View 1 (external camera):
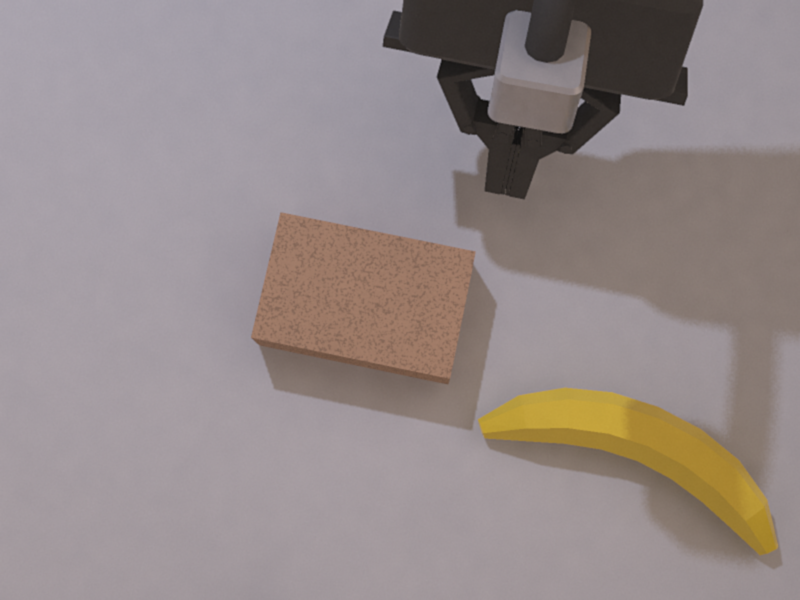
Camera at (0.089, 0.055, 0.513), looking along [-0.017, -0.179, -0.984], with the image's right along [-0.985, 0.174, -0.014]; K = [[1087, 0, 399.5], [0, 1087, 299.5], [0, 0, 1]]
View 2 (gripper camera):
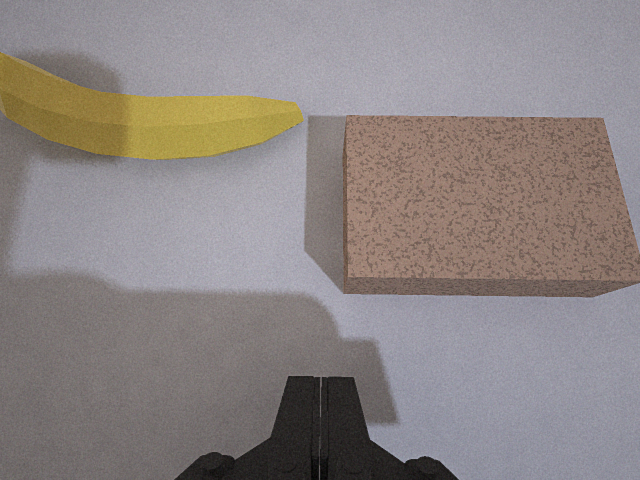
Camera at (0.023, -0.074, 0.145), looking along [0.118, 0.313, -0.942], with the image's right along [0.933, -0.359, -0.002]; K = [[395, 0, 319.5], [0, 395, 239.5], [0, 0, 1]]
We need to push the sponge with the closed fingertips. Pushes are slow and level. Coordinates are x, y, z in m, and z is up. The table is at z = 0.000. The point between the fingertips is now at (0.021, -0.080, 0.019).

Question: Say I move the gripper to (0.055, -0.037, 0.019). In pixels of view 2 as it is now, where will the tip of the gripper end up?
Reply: (367, 236)

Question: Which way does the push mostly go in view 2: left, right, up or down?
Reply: up

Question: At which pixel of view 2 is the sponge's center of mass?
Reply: (471, 207)

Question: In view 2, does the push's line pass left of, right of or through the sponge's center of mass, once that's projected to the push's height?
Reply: Left of it

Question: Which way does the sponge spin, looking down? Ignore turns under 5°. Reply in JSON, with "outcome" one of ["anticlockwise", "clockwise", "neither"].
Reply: {"outcome": "clockwise"}

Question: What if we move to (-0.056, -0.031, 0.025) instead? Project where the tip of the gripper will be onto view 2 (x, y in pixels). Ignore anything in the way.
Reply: (18, 336)
